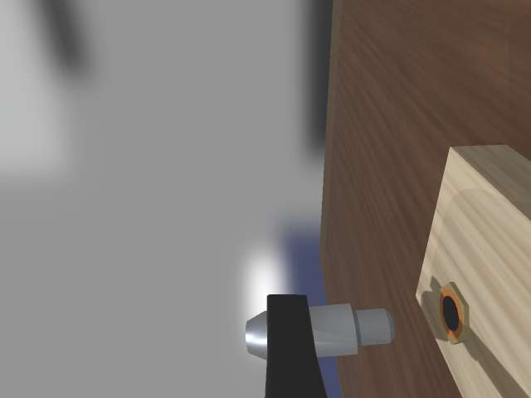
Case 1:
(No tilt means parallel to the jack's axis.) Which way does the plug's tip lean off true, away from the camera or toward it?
Toward
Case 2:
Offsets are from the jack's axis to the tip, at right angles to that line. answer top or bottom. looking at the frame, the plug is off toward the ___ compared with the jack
bottom
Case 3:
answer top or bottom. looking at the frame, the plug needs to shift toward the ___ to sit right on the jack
top
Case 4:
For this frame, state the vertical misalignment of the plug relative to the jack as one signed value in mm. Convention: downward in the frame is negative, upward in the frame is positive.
-3.6 mm
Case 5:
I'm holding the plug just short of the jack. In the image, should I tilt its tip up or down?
Down
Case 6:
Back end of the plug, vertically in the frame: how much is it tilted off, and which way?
3.2°, down
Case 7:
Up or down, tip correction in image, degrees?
Down 3.2°
